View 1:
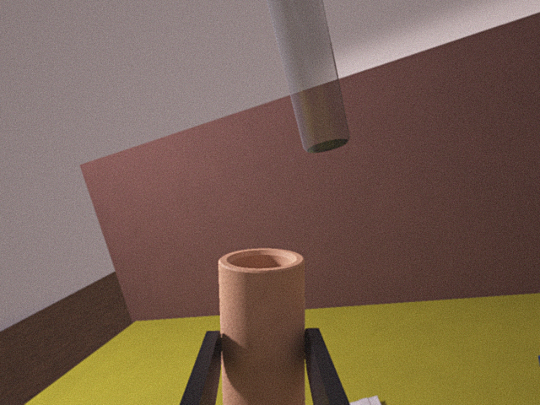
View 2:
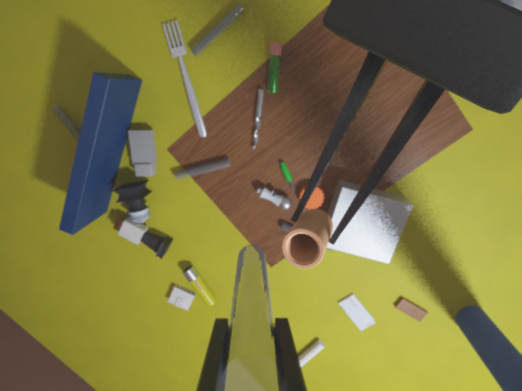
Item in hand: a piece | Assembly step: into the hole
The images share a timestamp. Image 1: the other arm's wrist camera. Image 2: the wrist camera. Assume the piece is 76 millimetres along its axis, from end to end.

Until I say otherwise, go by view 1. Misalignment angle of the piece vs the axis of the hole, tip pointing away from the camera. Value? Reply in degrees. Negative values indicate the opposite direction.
15
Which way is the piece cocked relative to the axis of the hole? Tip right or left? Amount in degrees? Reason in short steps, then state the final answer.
Tip at (327, 145)
30 mm back along its center line: (296, 9)
If it were straight, that would be at (327, 14)
The difference has a component of 32.6 px left
At about 4.56 px/mm, that's 32.6 / 4.56 = 7.1 mm
Its rear end leans asin(7.1 / 30) = 14° that way, so its tip points right
Final answer: 14 deg right
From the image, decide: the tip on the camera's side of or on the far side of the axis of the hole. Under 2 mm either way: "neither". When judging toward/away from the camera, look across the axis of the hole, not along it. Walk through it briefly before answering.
View 1: tip at (327, 145), hole at (261, 258)
View 2: tip at (251, 257), hole at (302, 248)
Let g be the gap along the axis, d the offset away from view 1's camera, and s the offset to the right in view 1
s ≈ 15.8 mm
In view 1 it looks 26.3 mm out along the axis: 0.97 g + 0.26 d - 0.03 s = 26.3
In view 2 it looks 13.5 mm out along the axis: 0.41 g + 0.91 d - 0.1 s = 13.5
Solving: g = 26.3 mm, d = 4.7 mm
Final answer: far side
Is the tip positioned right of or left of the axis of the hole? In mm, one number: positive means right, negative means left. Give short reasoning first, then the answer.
Tip at (327, 145), hole at (261, 258)
Gap along the axis ≈ 26.4 mm
Pushed straight in, it lands at (326, 253)
Its miss has a component of 65.4 px right
Scale that way ≈ 4.13 px/mm
Offset = 65.4 / 4.13 = 15.8 mm
Final answer: 15.8
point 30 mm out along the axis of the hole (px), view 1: (259, 129)
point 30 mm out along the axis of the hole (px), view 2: (286, 276)
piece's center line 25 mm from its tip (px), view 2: (251, 280)
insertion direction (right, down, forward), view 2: [0.31, -0.21, 0.93]
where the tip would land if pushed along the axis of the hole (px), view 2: (270, 236)
